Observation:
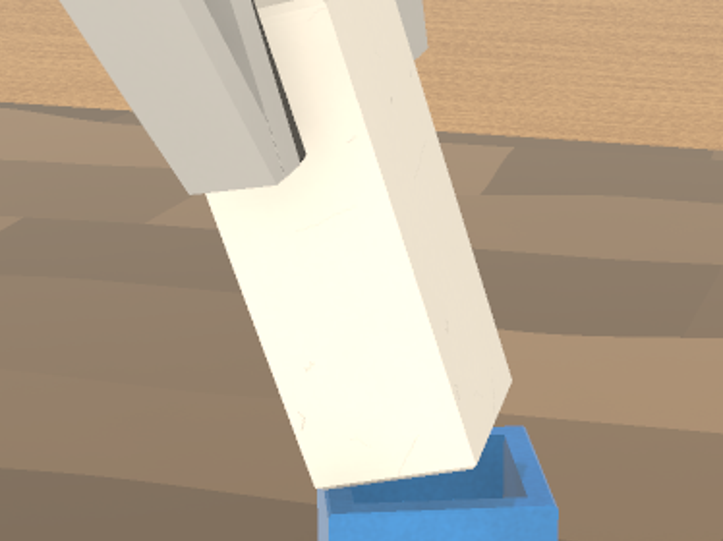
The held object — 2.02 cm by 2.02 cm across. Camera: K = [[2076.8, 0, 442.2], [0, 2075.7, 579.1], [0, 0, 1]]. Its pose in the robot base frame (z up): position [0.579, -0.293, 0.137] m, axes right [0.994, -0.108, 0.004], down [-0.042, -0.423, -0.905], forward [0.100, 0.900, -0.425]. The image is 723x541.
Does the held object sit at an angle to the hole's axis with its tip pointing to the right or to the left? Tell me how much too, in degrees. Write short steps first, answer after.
Tip at (417, 439)
50 mm back along its center line: (282, 42)
If it were straight, that would be at (417, 12)
The difference has a component of 133.1 px to the left
At about 9.21 px/mm, that's 133.1 / 9.21 = 14.5 mm
Its rear end leans asin(14.5 / 50) = 17° that way, so its tip points to the right
=> Right, 17°

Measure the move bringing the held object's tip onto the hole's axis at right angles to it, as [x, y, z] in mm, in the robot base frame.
[1.8, 0.8, 0.0]

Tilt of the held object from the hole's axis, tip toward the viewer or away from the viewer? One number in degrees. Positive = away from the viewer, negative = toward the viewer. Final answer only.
+6

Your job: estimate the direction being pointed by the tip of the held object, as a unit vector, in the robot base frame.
[0.30, 0.06, -0.95]

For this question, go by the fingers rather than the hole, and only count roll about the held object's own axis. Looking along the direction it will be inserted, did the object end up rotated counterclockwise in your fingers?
Yes

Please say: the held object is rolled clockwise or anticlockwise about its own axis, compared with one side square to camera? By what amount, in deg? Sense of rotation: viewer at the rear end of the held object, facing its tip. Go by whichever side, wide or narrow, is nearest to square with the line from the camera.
Clockwise, 23°

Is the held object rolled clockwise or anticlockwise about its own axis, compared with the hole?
Clockwise

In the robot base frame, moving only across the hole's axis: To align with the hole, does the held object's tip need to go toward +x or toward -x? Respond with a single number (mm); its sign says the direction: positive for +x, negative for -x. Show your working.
Move to the right ≈ 1.7 mm, along [0.99, -0.10, 0.00]
Move away from the viewer ≈ 1.0 mm, along [0.10, 0.99, 0.00]
x: 1.7 × 0.99 + 1.0 × 0.1 = 1.8 mm
=> +1.8

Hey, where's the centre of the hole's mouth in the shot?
(432, 467)

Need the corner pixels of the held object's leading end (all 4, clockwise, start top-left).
(366, 412), (506, 390), (473, 469), (325, 489)

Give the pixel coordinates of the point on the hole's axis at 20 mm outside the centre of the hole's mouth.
(432, 308)

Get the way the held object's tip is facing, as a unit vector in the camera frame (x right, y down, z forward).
[0.28, 0.82, 0.49]

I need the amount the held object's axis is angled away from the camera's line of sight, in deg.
64°
